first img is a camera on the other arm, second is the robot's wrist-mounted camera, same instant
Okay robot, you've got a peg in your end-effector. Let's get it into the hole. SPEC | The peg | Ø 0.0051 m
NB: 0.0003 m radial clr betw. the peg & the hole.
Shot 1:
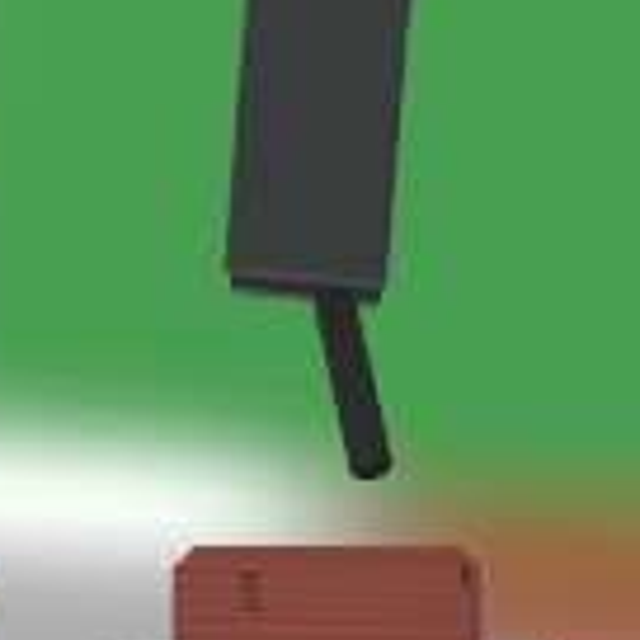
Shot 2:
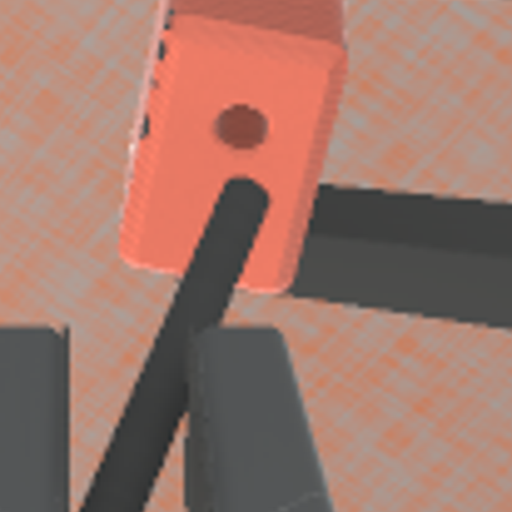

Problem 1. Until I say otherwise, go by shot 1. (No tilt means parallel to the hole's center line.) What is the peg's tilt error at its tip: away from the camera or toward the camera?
The tip is off by 17° toward the camera.

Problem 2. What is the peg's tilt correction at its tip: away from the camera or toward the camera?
The tip needs 17° away from the camera.

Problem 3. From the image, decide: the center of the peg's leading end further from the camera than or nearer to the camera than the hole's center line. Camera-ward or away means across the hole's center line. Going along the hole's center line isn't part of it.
nearer
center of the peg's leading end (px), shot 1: (372, 473)
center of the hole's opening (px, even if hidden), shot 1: (382, 550)
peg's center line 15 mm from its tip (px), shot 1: (347, 358)
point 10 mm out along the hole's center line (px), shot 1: (383, 464)
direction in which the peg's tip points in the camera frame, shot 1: [0.24, 0.92, -0.31]
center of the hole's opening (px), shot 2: (242, 130)
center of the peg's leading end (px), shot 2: (248, 190)
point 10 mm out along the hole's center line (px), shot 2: (241, 186)
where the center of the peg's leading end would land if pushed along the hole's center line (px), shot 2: (249, 140)
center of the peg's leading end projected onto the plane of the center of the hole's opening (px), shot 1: (372, 550)
